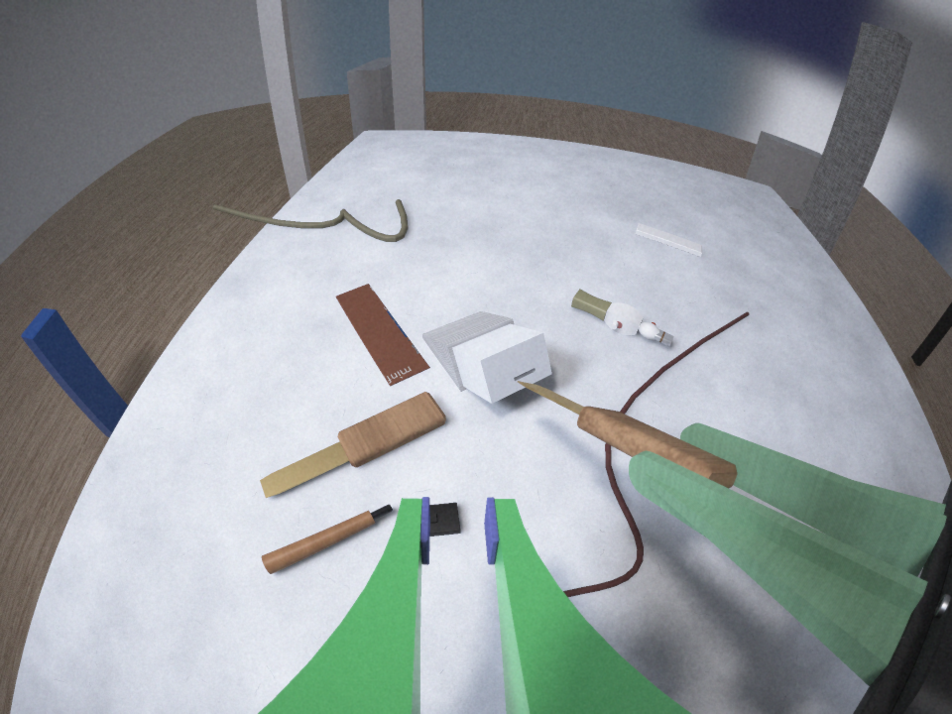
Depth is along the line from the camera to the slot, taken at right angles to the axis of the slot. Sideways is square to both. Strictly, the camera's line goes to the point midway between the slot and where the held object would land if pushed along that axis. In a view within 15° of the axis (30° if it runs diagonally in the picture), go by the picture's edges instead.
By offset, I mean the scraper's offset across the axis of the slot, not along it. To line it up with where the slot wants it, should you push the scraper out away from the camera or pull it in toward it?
Push out
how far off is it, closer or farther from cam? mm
closer, 14.4 mm
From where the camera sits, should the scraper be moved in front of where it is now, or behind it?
behind
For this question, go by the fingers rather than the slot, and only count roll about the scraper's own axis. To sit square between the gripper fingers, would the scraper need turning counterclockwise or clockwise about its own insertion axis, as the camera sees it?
Counterclockwise
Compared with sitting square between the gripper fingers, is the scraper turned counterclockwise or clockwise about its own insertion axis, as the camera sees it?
Clockwise
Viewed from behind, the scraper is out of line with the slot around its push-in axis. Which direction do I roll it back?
Counterclockwise
